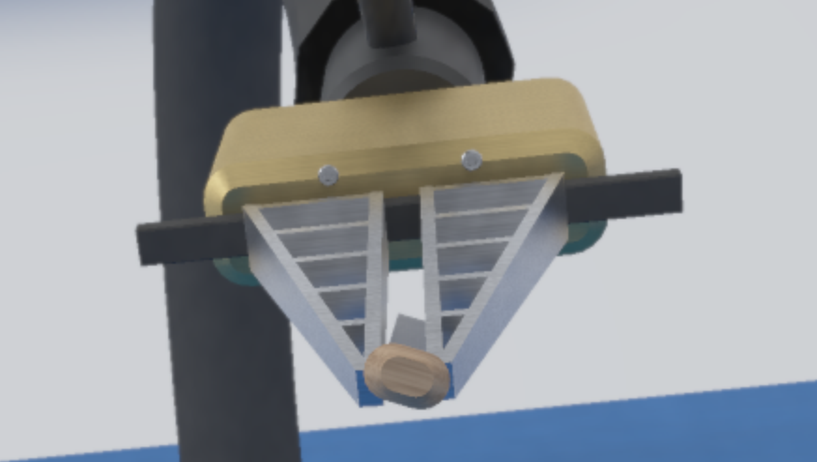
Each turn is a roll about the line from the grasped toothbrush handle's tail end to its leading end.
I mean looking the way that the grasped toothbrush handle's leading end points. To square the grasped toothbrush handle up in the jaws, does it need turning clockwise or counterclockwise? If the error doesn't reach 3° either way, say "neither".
clockwise

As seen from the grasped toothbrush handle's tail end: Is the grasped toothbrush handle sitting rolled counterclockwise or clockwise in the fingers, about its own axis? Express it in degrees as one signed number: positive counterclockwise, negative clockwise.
22

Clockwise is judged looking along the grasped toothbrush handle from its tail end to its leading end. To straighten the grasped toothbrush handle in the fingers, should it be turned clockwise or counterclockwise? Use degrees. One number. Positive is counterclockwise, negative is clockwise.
-22
